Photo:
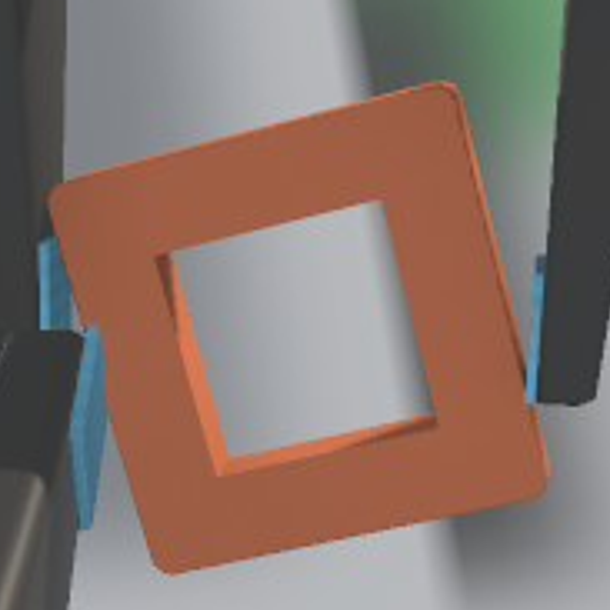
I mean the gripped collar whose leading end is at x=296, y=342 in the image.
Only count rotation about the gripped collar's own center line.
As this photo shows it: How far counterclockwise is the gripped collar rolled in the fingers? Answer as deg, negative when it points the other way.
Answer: +17

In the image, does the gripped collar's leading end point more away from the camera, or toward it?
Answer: toward
